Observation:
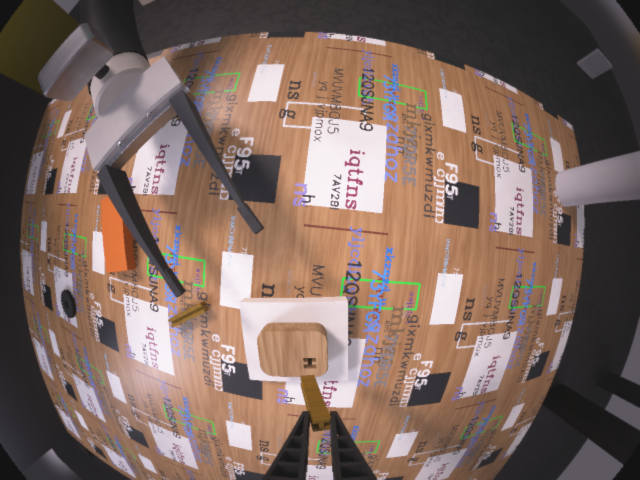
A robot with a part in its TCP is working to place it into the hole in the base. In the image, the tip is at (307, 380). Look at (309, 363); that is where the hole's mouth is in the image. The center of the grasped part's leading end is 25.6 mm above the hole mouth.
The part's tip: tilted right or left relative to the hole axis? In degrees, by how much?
12° left
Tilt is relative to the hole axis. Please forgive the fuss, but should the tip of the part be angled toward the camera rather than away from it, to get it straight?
Yes
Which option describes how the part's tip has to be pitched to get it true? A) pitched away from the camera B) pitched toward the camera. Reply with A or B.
B
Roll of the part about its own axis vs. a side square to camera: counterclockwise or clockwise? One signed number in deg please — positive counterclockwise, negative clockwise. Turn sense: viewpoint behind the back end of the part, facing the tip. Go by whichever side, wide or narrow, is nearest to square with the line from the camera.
-13
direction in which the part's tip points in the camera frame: [-0.20, 0.03, 0.98]
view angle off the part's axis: 34°
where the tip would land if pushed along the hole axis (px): (308, 363)
